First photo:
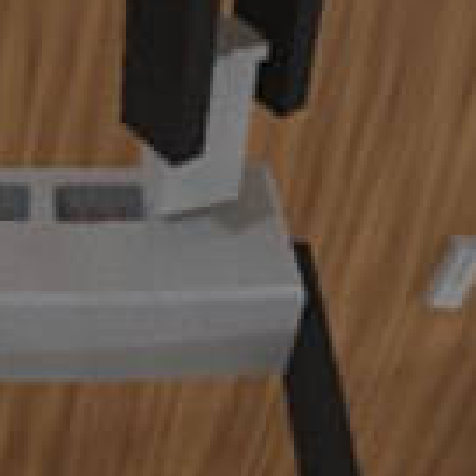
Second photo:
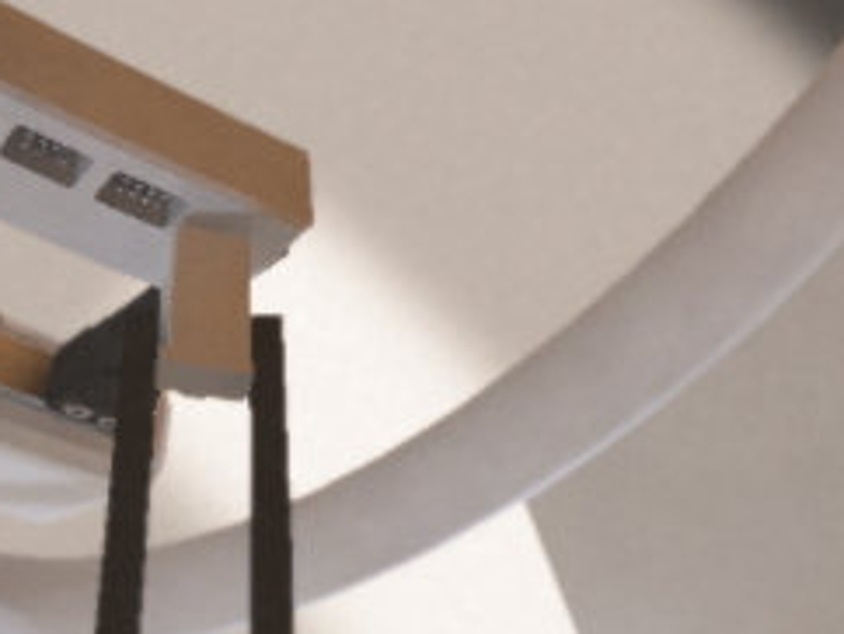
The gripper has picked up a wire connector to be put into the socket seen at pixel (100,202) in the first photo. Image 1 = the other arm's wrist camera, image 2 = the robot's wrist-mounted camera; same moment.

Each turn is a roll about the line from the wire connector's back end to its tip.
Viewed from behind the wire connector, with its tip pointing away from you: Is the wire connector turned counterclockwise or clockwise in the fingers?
clockwise
